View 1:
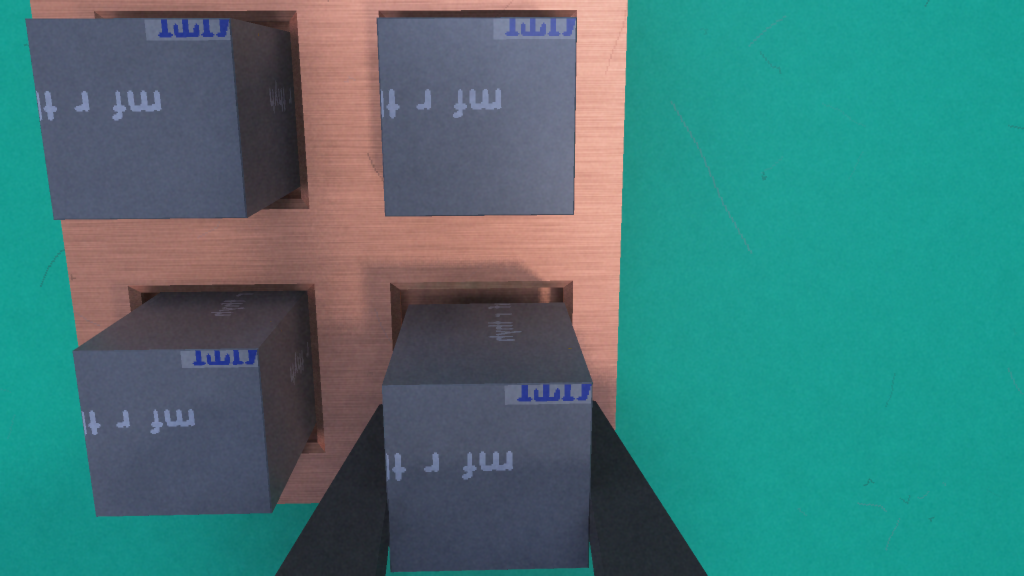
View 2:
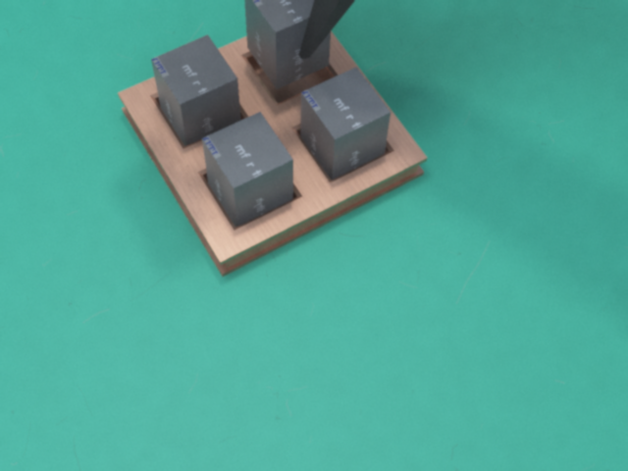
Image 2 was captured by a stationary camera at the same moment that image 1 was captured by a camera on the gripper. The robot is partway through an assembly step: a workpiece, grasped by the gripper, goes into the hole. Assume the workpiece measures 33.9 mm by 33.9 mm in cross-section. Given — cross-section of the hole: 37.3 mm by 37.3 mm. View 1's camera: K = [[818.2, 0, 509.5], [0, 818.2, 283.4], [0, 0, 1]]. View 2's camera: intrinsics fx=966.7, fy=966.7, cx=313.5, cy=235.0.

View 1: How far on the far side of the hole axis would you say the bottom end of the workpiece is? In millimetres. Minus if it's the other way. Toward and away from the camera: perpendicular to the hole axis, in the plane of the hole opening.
-1
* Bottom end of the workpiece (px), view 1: (487, 376)
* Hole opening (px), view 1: (483, 368)
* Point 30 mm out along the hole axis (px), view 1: (482, 420)
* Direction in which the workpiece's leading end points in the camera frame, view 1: [-0.03, -0.24, 0.97]
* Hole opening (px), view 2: (289, 65)
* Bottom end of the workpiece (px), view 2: (288, 56)
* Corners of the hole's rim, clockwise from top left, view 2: (245, 56), (301, 31), (334, 75), (277, 101)
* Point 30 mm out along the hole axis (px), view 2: (289, 31)
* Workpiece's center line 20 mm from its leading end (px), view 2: (287, 33)
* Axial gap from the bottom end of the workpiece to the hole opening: 7 mm
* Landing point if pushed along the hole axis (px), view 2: (288, 64)
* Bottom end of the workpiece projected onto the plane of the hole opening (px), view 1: (487, 365)
